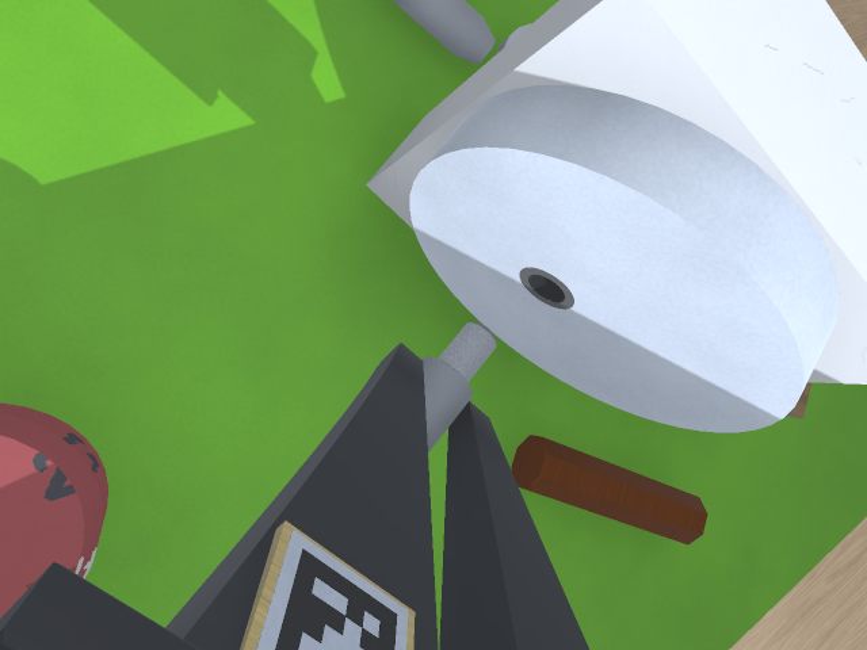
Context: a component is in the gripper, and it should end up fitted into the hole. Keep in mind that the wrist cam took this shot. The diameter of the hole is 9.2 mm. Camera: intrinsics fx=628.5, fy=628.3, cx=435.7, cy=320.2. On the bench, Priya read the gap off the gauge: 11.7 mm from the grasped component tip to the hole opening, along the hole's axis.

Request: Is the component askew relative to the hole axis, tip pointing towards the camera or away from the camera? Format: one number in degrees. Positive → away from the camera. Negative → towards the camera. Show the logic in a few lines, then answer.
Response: Tip at (484, 331)
20 mm back along its center line: (431, 397)
If it were straight, that would be at (435, 401)
The difference has a component of 0.7 px towards the camera
At about 0.96 px/mm, that's 0.7 / 0.96 = 0.7 mm
Its rear end leans asin(0.7 / 20) = 2° that way, so its tip points away from the camera
Answer: 2

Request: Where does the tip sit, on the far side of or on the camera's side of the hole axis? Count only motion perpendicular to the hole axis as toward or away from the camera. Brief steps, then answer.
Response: Tip at (484, 331), hole at (546, 288)
Gap along the axis ≈ 11.7 mm
Pushed straight in, it lands at (511, 292)
Its miss has a component of 23.0 px away from the camera
Scale that way ≈ 1.89 px/mm
Offset = 23.0 / 1.89 = 12.2 mm
Answer: far side

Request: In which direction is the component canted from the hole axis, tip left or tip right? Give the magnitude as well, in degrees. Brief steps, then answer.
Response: Tip at (484, 331)
20 mm back along its center line: (431, 397)
If it were straight, that would be at (435, 401)
The difference has a component of 5.4 px left
At about 4.58 px/mm, that's 5.4 / 4.58 = 1.2 mm
Its rear end leans asin(1.2 / 20) = 3° that way, so its tip points right
Answer: right, 3°

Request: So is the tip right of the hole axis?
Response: no

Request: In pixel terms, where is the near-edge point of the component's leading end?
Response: (487, 327)

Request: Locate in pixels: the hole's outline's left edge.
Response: (528, 276)

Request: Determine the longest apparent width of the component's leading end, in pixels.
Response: 26 px

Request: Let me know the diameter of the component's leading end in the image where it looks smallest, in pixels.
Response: 10 px

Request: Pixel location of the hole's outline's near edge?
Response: (552, 280)

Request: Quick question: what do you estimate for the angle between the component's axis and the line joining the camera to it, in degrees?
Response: 68°

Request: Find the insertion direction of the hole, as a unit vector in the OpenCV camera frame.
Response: [0.57, -0.77, 0.31]
